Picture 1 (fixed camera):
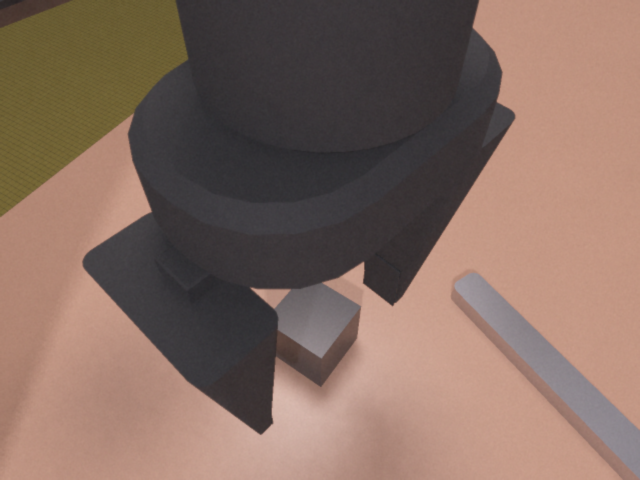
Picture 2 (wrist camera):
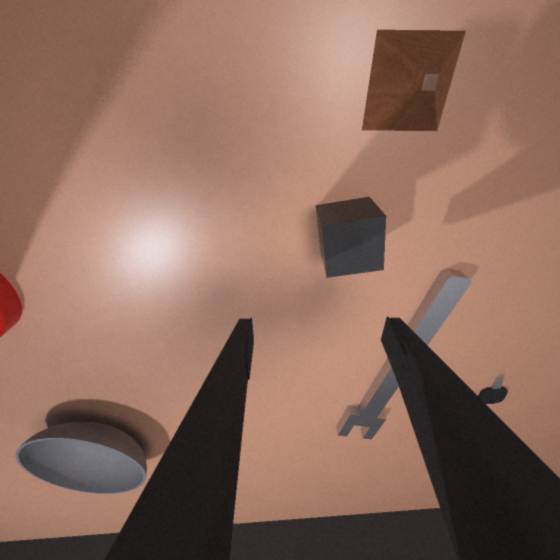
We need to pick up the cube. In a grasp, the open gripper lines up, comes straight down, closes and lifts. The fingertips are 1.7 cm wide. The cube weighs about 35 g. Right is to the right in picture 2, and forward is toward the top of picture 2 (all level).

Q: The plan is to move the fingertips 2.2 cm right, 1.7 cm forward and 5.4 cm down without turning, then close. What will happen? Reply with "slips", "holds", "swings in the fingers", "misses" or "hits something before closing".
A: holds

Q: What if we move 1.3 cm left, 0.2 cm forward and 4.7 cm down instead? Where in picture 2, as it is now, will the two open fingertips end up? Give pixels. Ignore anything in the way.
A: (239, 276) and (342, 275)

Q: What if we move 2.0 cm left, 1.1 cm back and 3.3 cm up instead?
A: (203, 399) and (355, 398)
